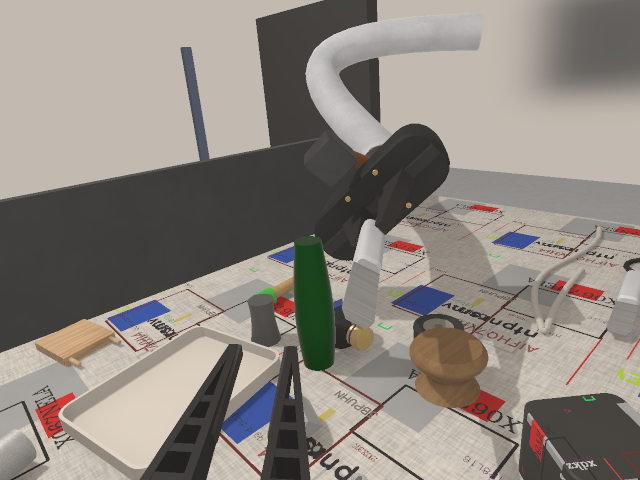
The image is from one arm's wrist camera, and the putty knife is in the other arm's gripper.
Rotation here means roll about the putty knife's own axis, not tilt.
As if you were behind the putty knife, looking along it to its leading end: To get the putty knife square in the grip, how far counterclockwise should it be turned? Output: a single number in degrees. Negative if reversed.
18
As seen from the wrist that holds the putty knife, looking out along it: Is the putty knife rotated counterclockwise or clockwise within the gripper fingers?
Clockwise
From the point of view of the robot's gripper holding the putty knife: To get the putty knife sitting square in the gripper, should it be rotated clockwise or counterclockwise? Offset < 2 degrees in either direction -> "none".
Counterclockwise
